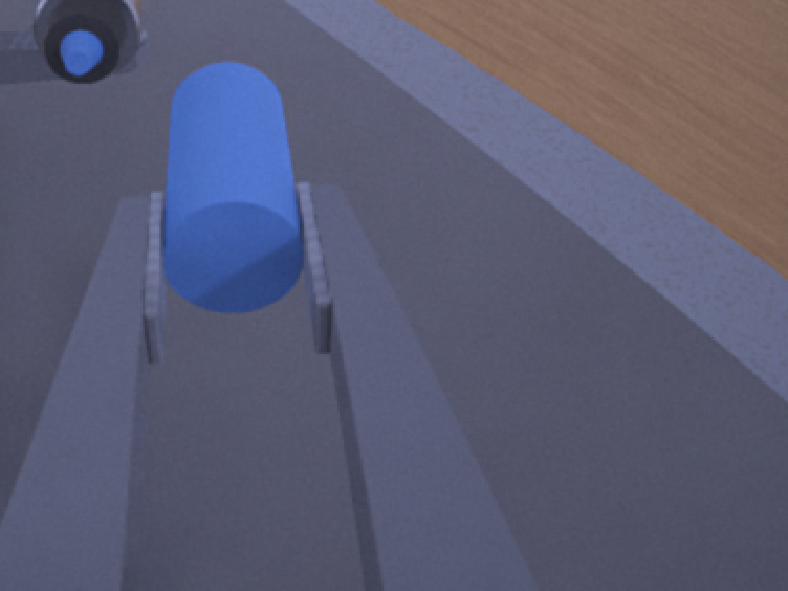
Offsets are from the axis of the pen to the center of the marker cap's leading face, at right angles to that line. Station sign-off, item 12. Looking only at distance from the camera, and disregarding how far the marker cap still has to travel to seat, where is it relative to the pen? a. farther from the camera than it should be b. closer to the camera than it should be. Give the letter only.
a
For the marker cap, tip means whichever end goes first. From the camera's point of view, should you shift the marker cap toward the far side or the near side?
The near side
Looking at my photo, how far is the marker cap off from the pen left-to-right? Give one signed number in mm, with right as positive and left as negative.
+26.5 mm
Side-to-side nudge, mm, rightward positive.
-26.5 mm
